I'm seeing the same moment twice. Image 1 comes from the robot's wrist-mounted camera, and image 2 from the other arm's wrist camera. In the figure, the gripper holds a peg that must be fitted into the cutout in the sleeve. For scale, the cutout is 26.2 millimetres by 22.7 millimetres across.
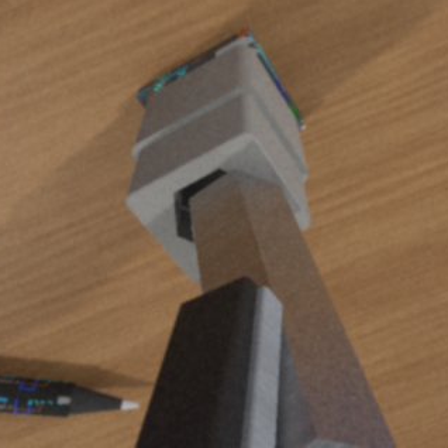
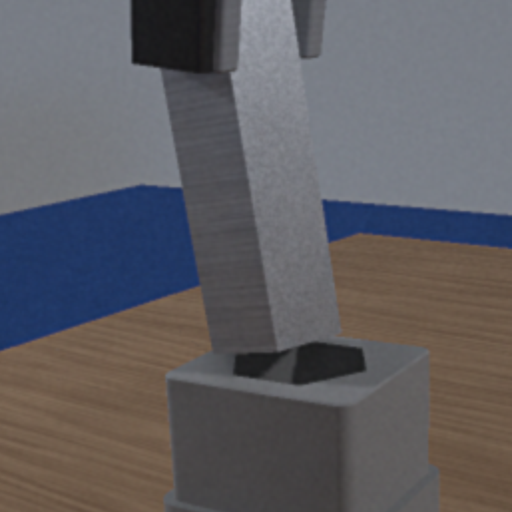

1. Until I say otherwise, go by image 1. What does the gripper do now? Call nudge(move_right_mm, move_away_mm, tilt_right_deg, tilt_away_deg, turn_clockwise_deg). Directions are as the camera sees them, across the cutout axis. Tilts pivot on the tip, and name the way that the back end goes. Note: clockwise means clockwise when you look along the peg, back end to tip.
nudge(-4.1, 2.2, -8, 4, 2)
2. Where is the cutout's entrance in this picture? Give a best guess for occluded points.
(220, 213)
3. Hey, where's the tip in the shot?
(237, 214)
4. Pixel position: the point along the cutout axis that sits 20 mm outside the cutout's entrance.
(219, 266)
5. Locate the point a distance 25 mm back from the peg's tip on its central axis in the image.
(255, 279)
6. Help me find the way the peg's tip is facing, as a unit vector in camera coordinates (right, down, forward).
[-0.24, -0.36, 0.90]
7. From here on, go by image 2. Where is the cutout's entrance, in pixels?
(299, 361)
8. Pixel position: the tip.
(276, 336)
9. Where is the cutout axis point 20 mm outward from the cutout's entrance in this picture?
(295, 248)
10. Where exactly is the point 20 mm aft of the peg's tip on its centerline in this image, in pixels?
(257, 223)
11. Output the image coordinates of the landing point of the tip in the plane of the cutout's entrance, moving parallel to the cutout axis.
(277, 357)
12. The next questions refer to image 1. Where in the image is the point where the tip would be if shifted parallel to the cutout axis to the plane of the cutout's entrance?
(237, 205)
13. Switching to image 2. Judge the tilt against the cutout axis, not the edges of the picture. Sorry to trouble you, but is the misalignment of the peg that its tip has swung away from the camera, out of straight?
No
